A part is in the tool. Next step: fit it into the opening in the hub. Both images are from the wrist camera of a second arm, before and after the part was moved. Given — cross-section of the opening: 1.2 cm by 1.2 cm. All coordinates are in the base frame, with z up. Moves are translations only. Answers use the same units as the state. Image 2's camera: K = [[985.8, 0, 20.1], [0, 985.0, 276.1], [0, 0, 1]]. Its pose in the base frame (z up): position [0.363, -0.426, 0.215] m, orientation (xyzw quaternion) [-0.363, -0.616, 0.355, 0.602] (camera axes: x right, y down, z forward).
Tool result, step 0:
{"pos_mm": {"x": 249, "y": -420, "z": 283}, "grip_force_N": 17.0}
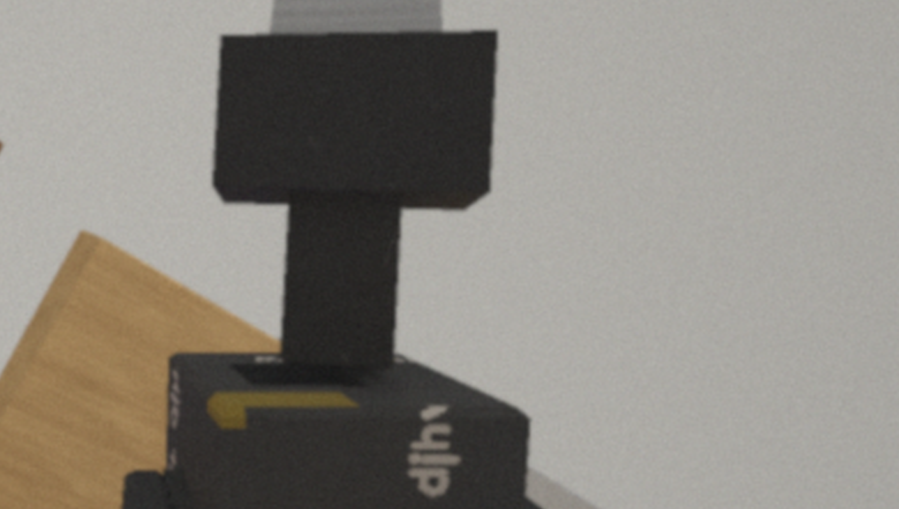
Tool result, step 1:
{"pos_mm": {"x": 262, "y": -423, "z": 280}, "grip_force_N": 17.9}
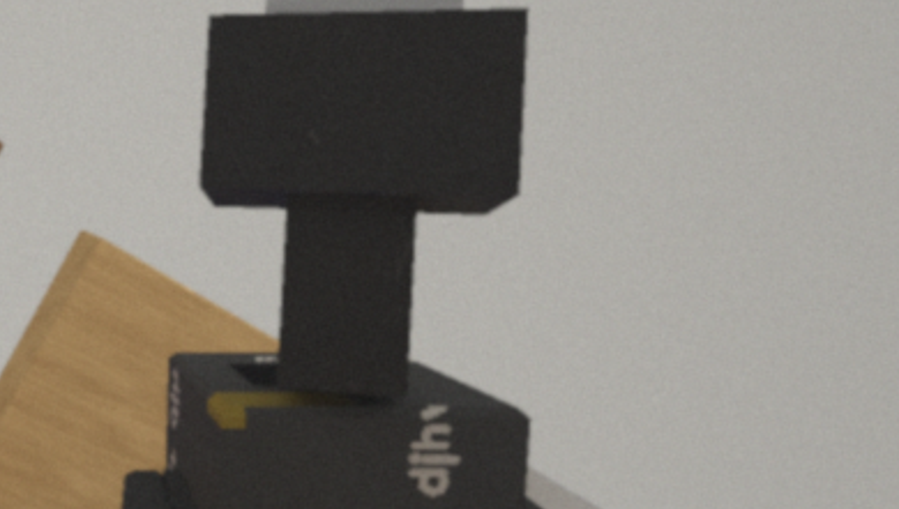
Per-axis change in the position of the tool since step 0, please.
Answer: {"x": 13, "y": -3, "z": -3}
